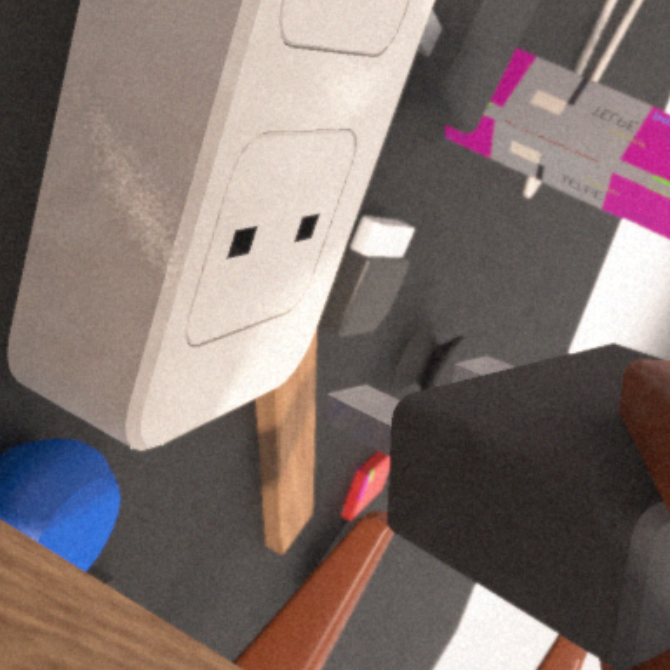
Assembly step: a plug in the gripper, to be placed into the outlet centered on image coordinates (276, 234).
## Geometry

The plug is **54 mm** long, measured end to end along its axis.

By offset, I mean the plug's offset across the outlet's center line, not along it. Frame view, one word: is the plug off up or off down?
down
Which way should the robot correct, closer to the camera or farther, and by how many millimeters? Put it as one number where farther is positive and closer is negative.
+16.9 mm
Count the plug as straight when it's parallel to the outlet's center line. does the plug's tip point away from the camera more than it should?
yes
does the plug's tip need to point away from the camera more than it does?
no
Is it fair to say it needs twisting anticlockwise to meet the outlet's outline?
No
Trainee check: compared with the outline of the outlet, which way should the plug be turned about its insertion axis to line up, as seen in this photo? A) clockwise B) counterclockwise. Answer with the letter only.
A
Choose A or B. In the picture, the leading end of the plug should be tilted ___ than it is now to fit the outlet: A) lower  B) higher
B
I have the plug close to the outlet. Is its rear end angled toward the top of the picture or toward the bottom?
Top
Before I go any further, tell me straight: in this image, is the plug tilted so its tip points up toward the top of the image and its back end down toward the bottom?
No
